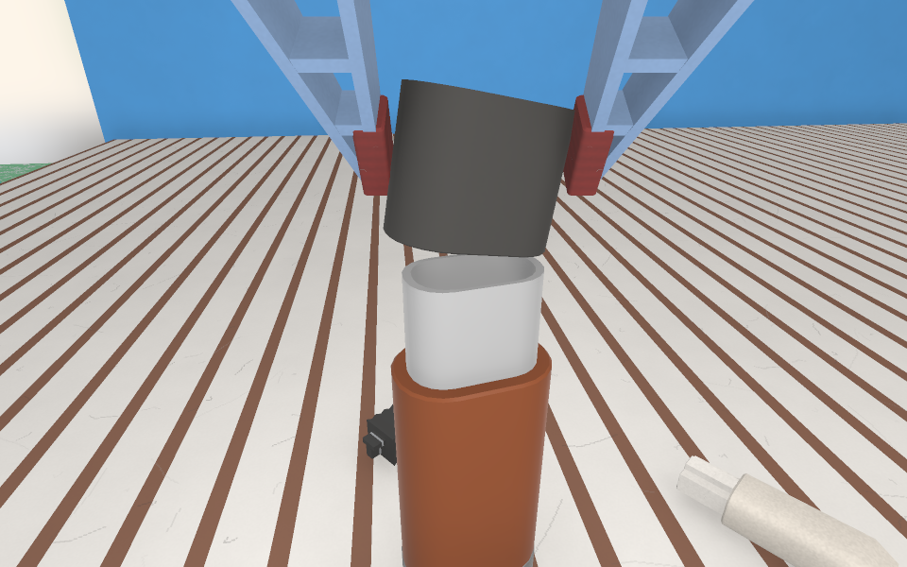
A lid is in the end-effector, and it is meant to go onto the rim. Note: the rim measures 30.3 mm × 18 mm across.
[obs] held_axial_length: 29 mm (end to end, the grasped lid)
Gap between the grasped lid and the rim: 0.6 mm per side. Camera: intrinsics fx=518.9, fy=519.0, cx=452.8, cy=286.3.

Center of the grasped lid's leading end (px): (465, 240)
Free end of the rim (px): (473, 269)
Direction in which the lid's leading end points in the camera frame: [-0.16, 0.93, 0.32]
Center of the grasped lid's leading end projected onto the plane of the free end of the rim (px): (465, 267)
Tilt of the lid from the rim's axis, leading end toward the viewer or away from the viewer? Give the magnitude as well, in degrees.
Toward, 7.5°
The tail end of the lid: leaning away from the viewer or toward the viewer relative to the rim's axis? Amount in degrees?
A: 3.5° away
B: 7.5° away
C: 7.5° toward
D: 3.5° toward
B
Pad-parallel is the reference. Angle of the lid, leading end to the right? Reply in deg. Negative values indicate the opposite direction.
-9.4
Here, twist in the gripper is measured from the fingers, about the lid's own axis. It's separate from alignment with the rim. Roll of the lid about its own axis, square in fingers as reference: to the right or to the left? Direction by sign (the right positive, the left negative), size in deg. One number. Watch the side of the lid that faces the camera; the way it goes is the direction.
23.1
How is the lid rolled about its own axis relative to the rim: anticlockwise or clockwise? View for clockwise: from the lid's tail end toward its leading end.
Anticlockwise
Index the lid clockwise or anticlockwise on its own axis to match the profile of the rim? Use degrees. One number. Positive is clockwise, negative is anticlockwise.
4.3
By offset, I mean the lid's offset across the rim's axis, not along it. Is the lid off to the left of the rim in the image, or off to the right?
It's off to the left.
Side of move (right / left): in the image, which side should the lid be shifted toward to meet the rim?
Right
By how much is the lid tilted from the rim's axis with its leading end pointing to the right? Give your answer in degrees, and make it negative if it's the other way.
-9.1
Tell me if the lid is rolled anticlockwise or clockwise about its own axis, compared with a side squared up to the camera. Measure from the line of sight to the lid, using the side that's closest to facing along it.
Anticlockwise
